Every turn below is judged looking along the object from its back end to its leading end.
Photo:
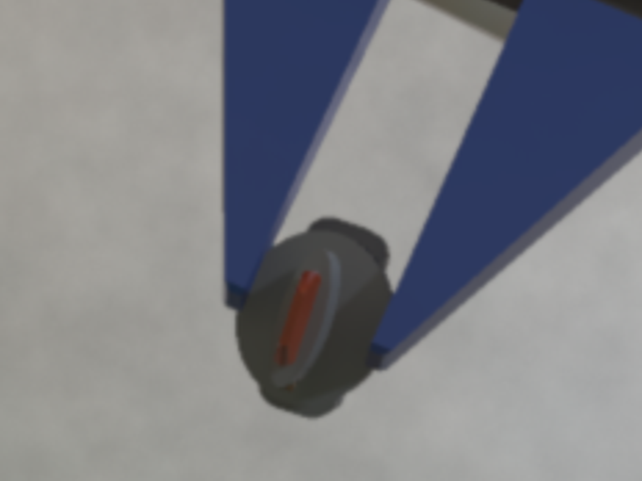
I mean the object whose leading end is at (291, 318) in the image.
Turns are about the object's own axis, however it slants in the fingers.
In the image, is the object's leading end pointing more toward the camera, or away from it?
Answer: Toward
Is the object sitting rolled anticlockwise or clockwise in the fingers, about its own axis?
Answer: Clockwise
